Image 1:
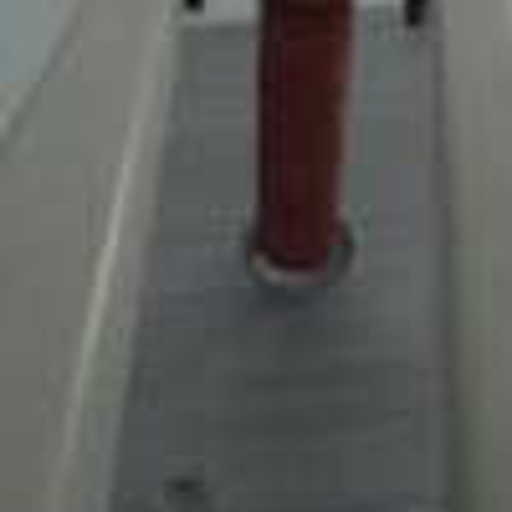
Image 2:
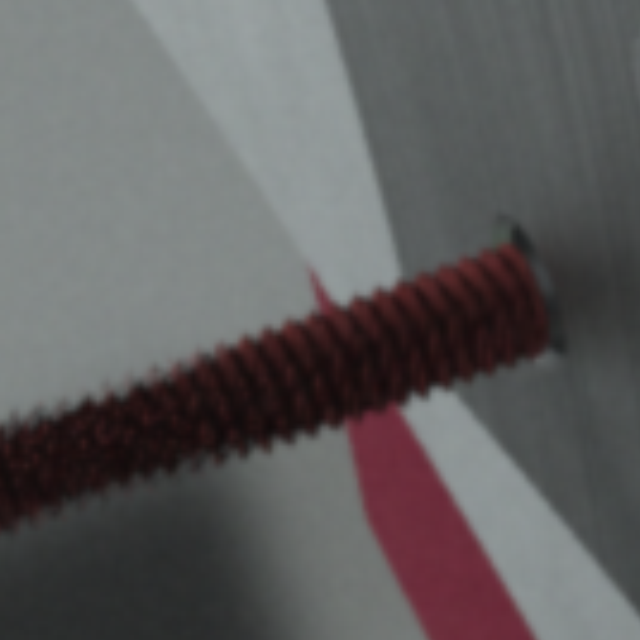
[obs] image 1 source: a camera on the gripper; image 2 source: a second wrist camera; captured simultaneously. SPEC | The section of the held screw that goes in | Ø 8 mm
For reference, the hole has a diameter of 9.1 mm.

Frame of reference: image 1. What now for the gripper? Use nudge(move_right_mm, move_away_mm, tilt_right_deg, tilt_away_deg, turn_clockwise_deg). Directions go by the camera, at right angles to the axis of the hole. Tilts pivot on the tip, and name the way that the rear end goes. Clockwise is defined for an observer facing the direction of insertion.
nudge(0.1, 0.2, -2, 0, 0)
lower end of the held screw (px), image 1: (295, 245)
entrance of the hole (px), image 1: (296, 245)
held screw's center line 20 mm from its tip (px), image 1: (300, 128)
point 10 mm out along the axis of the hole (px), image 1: (295, 189)
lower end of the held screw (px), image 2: (525, 298)
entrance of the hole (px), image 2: (527, 294)
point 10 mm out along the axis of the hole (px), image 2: (388, 349)
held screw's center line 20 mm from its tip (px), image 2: (237, 400)
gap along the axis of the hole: 0 mm
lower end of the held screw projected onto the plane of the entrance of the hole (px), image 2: (529, 297)
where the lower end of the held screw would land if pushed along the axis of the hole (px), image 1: (295, 246)
